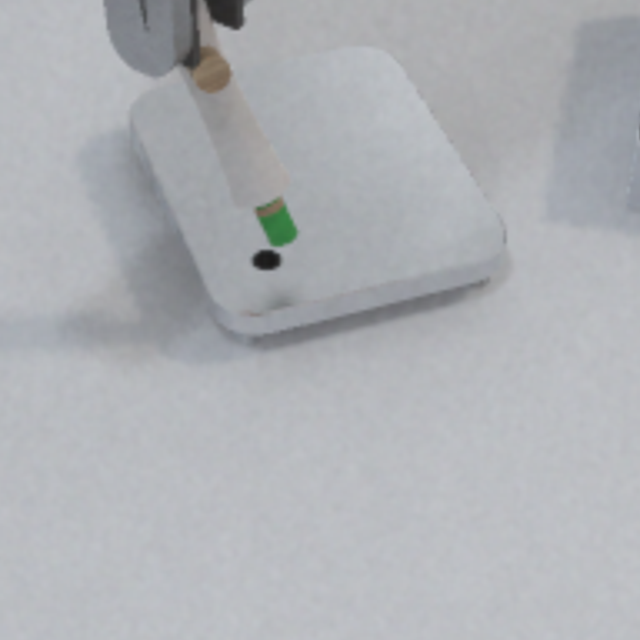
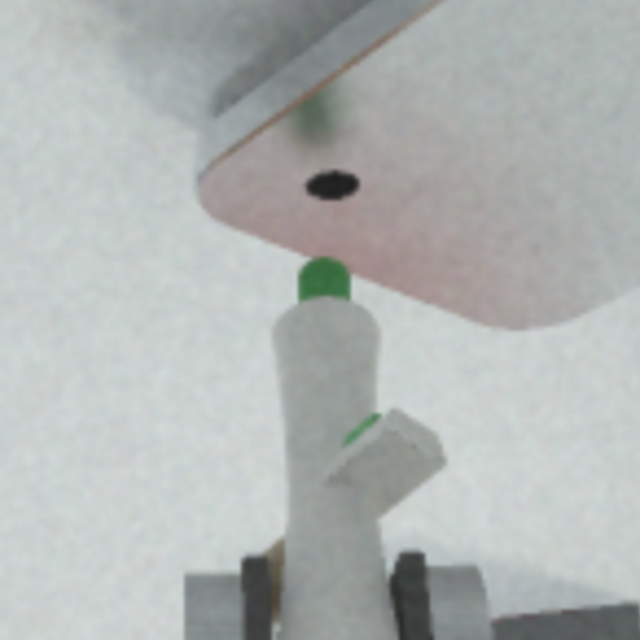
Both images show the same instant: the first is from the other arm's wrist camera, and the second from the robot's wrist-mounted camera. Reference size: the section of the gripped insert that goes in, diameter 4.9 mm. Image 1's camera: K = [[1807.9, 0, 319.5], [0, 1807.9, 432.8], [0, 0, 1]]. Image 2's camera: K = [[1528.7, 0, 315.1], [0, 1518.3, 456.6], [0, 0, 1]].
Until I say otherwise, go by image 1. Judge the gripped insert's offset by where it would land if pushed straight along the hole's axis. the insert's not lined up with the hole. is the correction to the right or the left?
to the left

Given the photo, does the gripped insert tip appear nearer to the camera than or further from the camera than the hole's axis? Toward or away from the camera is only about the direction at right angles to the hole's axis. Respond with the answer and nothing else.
nearer

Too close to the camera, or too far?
Too close.

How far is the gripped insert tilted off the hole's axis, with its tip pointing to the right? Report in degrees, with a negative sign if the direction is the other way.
+21

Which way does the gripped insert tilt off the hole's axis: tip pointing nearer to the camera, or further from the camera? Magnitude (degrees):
nearer, 11 degrees

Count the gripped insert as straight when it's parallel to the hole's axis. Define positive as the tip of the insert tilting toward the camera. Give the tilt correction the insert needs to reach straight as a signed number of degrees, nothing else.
-11
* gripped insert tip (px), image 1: (284, 238)
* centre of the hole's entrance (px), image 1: (266, 260)
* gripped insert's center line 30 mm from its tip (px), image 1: (208, 76)
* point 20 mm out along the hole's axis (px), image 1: (264, 164)
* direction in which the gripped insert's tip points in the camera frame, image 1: [0.37, 0.74, 0.56]
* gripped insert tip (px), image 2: (324, 277)
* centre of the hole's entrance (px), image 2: (332, 185)
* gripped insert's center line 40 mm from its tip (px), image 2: (335, 603)
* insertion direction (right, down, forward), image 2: [-0.05, -0.93, 0.38]
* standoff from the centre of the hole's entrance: 7 mm
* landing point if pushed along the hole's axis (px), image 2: (319, 209)
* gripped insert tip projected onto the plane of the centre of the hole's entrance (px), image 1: (284, 272)

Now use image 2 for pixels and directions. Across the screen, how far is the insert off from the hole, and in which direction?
1 mm to the left

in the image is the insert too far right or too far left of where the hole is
too far left
